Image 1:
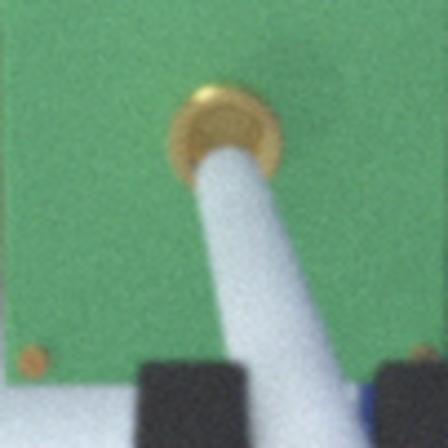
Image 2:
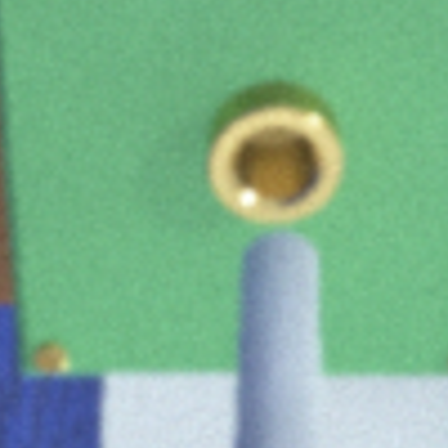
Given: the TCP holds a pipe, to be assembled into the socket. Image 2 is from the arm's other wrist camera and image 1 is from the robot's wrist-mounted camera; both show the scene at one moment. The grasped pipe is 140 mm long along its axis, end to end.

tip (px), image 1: (229, 181)
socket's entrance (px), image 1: (225, 144)
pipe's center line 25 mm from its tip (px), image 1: (240, 218)
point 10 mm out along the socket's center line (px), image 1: (226, 157)
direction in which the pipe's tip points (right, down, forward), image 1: [-0.05, -0.11, 0.99]
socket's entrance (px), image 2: (275, 168)
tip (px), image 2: (279, 263)
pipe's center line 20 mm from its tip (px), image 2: (278, 360)
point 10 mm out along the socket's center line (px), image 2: (277, 207)
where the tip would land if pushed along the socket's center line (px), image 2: (274, 163)
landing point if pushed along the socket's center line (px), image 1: (226, 149)
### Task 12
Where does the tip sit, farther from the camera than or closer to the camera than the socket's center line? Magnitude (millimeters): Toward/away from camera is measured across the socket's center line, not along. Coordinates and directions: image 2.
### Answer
1 mm closer
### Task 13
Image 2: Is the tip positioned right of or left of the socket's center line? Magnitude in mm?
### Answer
0 mm
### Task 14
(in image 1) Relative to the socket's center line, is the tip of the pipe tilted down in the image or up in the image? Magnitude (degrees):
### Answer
1 deg down
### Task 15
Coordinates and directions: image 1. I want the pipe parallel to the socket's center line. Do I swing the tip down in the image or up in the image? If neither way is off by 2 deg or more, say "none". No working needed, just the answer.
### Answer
none
